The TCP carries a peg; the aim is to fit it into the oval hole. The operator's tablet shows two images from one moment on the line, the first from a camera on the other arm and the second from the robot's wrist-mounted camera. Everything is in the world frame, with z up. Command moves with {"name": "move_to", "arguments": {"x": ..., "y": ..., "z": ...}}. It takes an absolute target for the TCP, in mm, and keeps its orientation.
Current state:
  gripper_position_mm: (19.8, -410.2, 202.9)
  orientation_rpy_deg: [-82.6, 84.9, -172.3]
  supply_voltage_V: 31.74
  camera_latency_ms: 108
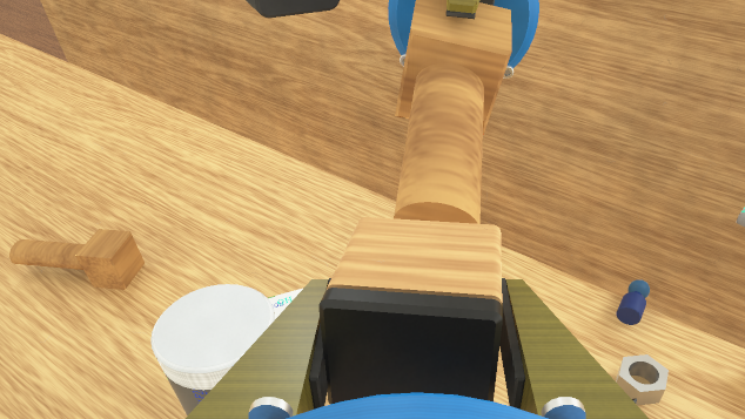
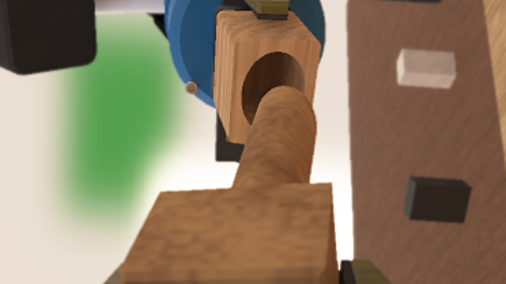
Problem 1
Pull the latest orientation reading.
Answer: [-82.6, 84.9, -172.3]
